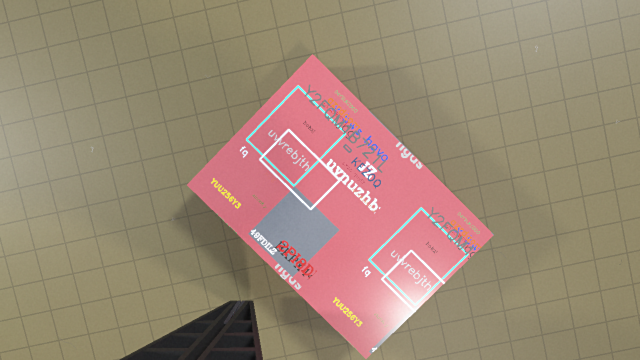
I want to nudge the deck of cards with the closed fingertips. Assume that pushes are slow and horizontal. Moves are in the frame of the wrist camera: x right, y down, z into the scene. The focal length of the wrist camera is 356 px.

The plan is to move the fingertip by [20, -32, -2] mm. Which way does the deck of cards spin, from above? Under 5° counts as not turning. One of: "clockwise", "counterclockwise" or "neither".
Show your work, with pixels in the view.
The push goes from [241, 313] to [291, 235].
In the view, it goes mostly up.
The center of mass is at [338, 206].
The push's line passes left of the center of mass.
Pushing up, left of the center of mass, turns it clockwise.
Answer: clockwise

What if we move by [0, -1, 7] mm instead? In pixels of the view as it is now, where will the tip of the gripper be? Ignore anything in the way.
[245, 305]

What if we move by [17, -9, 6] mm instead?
[286, 286]
